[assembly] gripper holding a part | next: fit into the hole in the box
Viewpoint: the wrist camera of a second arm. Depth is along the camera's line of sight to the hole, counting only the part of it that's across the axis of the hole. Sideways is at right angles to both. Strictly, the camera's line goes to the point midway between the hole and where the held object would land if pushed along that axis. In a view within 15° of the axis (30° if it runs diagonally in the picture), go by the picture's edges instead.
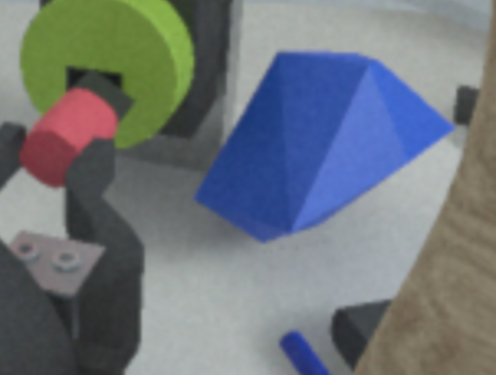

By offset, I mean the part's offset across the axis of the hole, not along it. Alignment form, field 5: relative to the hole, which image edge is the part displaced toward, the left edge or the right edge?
Right edge

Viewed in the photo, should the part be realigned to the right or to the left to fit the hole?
Left

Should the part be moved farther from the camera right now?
Yes

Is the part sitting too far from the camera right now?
No

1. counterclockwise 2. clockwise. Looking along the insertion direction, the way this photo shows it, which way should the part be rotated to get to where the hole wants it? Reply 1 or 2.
1

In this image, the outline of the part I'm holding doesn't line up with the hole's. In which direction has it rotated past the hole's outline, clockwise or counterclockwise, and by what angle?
Clockwise, 31°.
